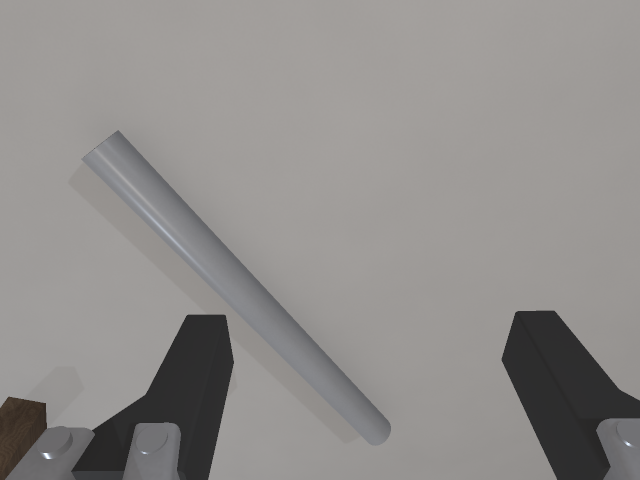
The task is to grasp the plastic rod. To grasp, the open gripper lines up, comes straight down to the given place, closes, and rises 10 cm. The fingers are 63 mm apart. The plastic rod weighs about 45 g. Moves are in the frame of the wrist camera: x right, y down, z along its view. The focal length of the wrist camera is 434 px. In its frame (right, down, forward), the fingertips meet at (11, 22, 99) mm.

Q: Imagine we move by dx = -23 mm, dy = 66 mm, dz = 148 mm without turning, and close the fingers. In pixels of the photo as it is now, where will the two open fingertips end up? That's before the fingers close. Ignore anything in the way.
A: (243, 396) and (354, 395)

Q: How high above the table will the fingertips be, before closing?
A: 4 mm

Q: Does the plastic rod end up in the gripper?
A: No.

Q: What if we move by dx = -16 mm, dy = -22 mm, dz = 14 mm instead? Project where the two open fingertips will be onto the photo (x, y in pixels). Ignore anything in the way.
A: (179, 243) and (422, 239)

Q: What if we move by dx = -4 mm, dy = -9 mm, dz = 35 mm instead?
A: (239, 285) and (444, 282)

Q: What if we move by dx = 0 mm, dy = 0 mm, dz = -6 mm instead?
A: (224, 346) and (520, 343)

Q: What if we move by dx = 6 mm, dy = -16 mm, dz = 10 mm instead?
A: (261, 267) and (513, 264)
